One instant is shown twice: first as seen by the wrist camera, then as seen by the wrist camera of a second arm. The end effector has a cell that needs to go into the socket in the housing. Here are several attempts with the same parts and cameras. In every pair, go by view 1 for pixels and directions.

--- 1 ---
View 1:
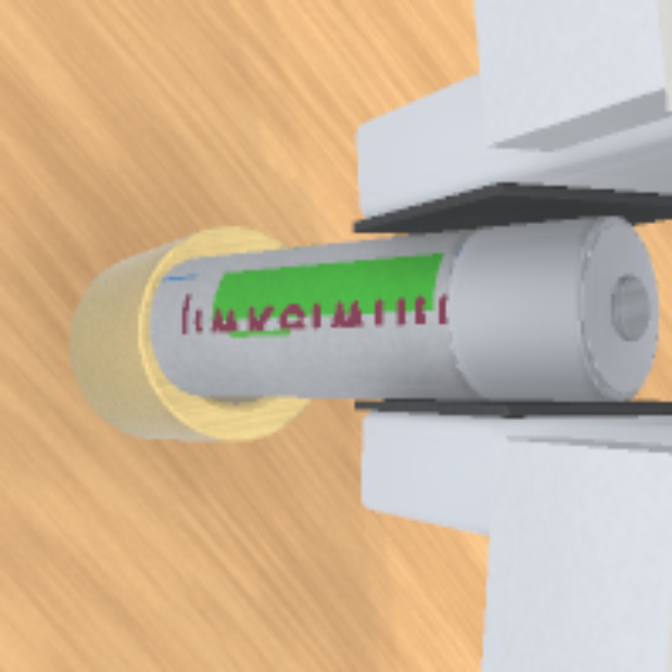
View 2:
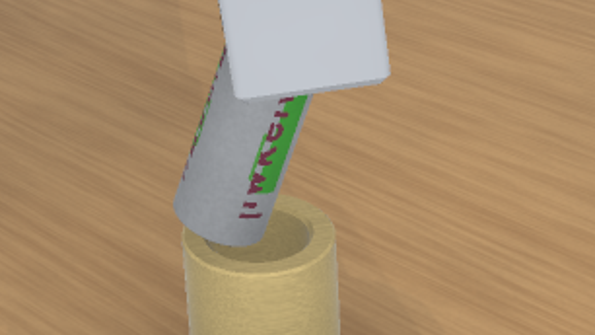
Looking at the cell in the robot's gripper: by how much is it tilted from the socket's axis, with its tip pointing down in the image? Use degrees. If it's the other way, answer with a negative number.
-5

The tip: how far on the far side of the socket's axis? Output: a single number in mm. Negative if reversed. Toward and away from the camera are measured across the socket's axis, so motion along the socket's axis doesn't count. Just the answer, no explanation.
-5.7
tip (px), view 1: (197, 327)
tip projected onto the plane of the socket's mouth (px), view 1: (189, 328)

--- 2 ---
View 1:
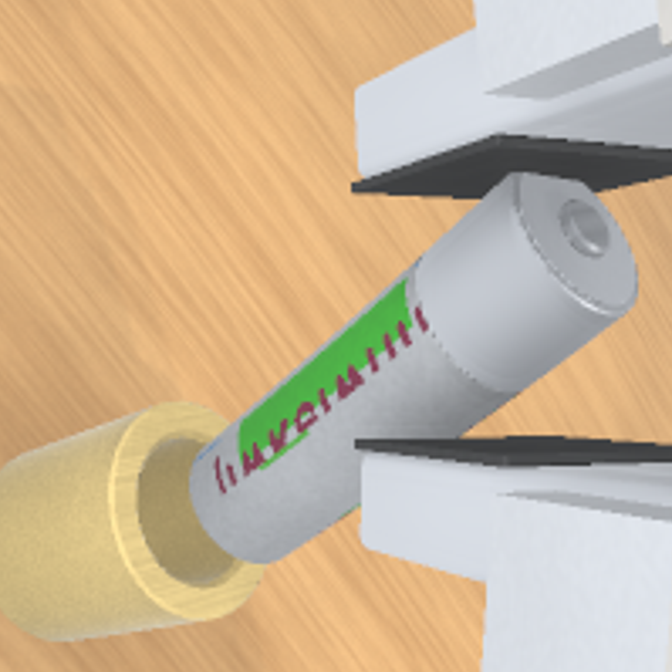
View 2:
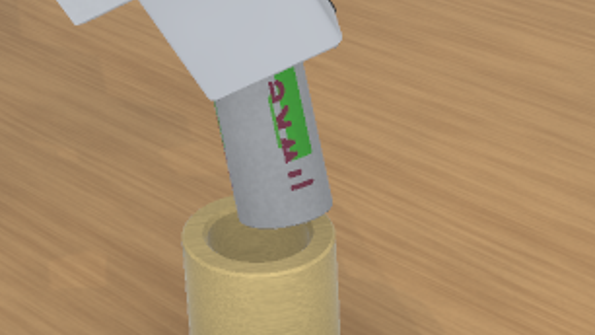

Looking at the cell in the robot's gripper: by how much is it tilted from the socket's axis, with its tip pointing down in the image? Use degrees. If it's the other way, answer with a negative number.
15

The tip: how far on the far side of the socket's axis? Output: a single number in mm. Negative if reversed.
4.4
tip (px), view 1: (245, 501)
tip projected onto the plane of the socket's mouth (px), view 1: (227, 506)

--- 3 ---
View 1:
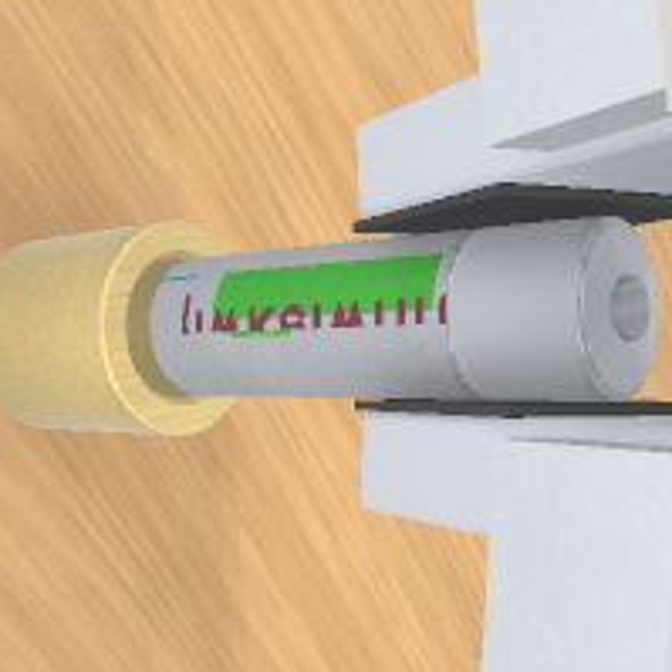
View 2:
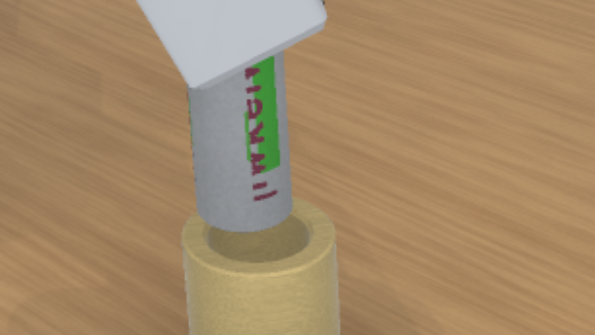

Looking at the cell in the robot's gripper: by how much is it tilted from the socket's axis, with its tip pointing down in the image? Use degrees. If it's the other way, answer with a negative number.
0

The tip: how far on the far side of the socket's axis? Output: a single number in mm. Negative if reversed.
-1.7
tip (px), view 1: (198, 327)
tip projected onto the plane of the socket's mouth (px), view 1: (172, 328)
